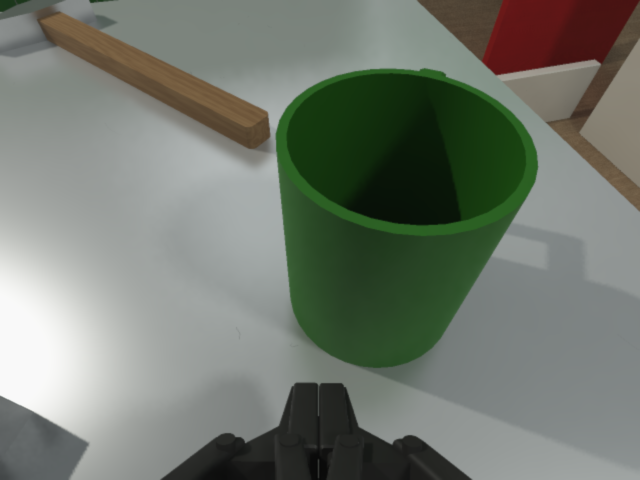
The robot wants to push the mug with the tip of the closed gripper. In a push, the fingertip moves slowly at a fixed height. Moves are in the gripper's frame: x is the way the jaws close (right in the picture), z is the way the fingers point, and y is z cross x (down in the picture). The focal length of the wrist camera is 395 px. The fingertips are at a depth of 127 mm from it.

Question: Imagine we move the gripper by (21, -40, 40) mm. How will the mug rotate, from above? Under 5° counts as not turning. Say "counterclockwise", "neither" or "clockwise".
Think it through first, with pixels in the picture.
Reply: The push goes from (318, 414) to (370, 268).
In the picture, it goes mostly up.
The center of mass is at (384, 229).
The push's line passes through the center of mass.
Pushing up, through the center of mass, slides it with almost no turn.
Answer: neither

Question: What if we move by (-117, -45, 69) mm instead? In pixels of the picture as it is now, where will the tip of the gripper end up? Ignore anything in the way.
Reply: (74, 242)

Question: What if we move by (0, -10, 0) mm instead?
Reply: (318, 384)

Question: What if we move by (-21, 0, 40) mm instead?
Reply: (268, 359)

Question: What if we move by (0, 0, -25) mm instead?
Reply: (318, 468)

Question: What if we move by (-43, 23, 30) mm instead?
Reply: (212, 422)
